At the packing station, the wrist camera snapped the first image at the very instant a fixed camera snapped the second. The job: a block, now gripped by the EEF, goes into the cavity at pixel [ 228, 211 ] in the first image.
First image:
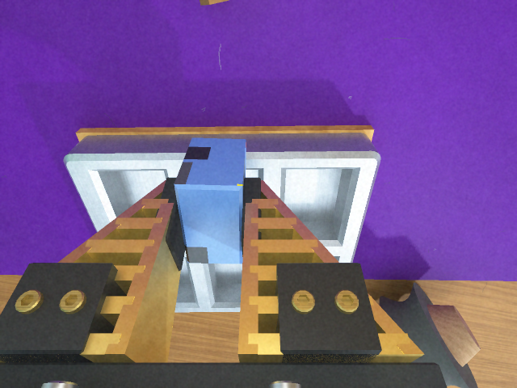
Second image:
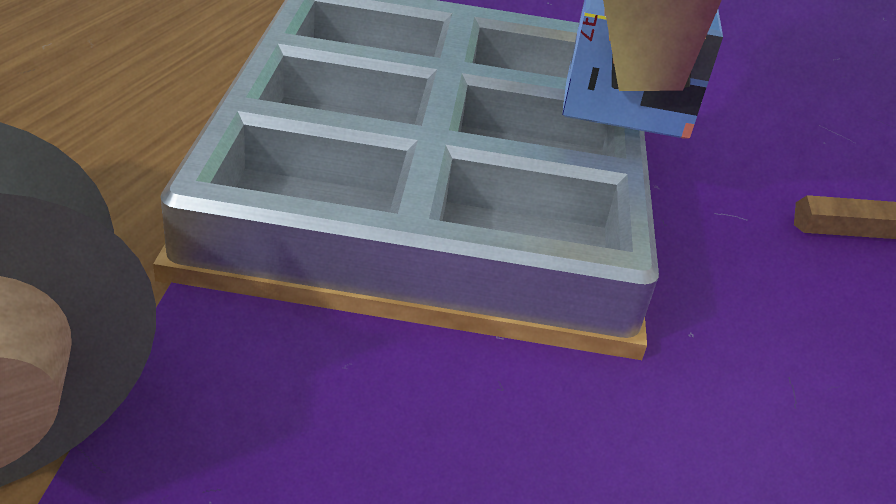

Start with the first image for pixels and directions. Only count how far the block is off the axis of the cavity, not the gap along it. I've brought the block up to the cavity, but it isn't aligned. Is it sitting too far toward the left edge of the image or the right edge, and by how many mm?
The left edge, 4.4 mm

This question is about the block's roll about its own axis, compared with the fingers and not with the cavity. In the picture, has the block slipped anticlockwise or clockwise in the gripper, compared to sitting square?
clockwise

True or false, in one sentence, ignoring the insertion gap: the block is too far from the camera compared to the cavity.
False, it is not too far from the camera.

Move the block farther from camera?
Yes

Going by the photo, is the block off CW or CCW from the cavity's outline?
It's off 2.5° CW.
